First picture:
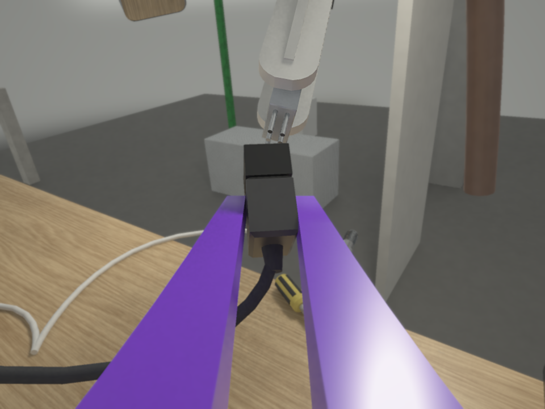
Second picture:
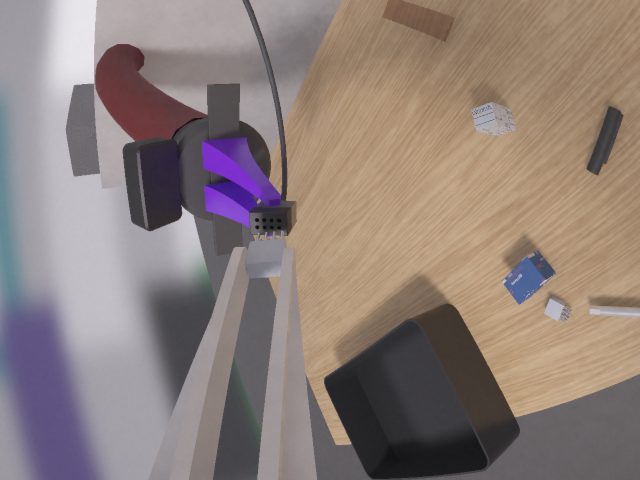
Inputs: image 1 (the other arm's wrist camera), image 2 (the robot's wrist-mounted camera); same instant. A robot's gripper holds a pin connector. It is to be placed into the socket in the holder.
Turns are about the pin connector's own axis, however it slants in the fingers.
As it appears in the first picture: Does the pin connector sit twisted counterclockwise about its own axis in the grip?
no
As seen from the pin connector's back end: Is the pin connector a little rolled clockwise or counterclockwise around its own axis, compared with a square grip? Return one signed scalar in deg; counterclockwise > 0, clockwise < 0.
6
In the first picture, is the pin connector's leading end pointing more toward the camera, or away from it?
toward
